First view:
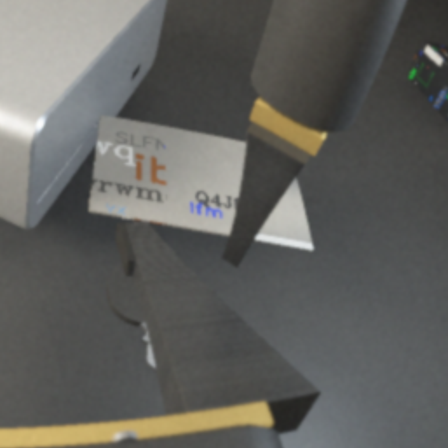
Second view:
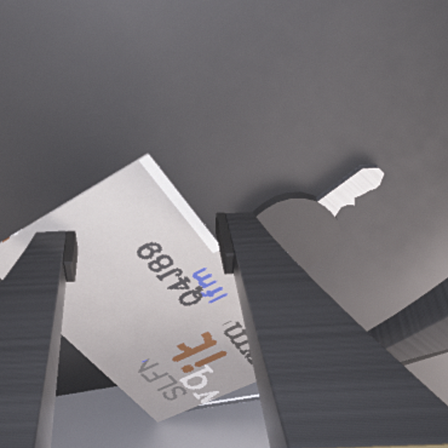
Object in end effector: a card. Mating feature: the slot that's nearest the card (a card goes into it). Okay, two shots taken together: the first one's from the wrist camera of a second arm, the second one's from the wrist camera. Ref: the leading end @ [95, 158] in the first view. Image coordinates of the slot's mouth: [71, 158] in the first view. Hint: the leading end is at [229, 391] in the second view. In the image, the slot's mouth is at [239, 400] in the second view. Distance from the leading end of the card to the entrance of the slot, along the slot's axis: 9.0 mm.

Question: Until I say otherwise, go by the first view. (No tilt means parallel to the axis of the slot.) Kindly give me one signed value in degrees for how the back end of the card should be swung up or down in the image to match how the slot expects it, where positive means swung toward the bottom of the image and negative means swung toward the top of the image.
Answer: +12°
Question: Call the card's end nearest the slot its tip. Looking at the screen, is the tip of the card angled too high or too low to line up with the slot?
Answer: Too low
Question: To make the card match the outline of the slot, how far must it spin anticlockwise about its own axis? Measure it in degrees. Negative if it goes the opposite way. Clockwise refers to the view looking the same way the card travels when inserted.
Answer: -1
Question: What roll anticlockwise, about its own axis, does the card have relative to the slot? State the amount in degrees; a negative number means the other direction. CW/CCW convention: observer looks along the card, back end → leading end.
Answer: 1
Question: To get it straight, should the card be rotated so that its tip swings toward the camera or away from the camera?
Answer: Away from the camera
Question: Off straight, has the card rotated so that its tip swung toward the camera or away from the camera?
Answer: Toward the camera
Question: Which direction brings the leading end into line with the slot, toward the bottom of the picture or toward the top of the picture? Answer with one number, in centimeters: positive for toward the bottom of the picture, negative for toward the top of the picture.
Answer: 0.3
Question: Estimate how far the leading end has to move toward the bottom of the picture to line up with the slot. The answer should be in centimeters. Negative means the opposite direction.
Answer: 0.3
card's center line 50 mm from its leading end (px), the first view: [220, 181]
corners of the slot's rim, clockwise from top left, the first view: [97, 122], [97, 124], [39, 201], [39, 198]
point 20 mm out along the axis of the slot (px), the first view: [118, 177]
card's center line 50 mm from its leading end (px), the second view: [139, 295]
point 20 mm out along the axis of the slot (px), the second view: [228, 361]
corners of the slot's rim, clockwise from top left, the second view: [161, 410], [320, 385], [322, 389], [161, 414]
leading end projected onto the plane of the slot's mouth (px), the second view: [234, 408]
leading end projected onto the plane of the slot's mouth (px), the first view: [73, 150]
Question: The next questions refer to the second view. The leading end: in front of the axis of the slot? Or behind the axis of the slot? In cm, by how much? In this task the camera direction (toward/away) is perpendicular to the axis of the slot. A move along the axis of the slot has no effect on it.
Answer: in front, 0.3 cm
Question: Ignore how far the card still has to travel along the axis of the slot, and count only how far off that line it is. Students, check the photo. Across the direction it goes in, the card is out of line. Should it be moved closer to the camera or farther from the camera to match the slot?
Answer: Farther
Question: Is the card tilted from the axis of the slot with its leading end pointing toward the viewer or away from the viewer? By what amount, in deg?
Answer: toward, 3°
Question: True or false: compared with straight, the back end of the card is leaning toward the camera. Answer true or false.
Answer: false
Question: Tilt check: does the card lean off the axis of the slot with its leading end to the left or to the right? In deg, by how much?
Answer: right, 19°
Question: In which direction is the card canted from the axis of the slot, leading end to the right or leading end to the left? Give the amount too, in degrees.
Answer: right, 19°
